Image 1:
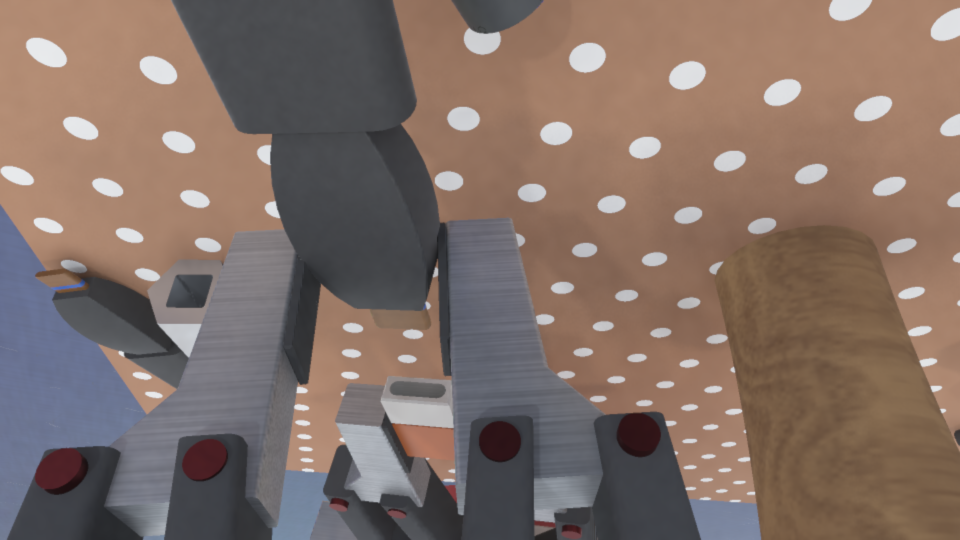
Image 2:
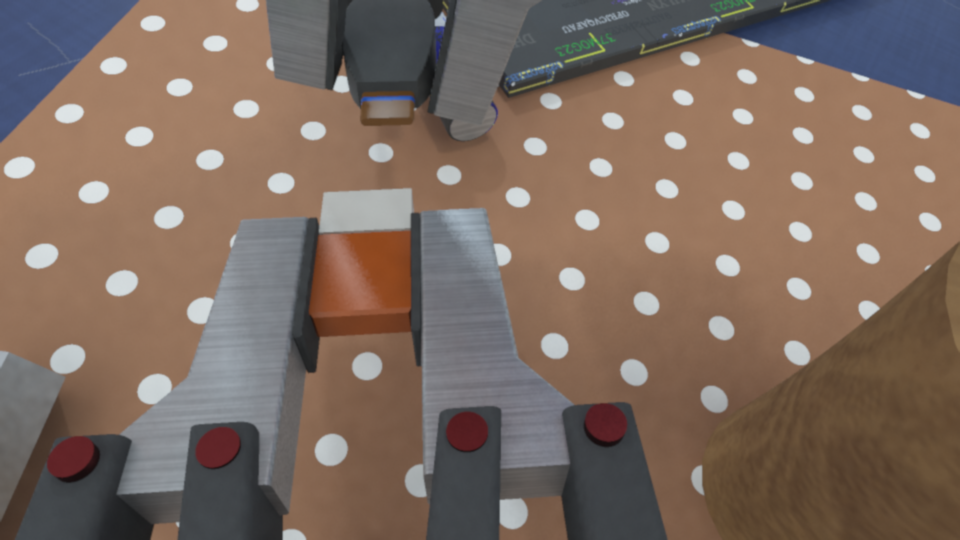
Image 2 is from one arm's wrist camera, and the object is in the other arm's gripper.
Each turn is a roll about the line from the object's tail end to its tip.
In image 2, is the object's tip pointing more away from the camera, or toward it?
Toward
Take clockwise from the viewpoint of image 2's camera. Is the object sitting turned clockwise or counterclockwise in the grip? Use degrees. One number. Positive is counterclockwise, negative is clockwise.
+12
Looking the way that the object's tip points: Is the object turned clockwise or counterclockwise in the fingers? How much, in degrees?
Clockwise, 12 degrees
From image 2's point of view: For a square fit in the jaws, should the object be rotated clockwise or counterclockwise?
Clockwise
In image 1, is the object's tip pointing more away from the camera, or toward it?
Away
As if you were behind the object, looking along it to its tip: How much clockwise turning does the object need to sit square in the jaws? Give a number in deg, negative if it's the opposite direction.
-12
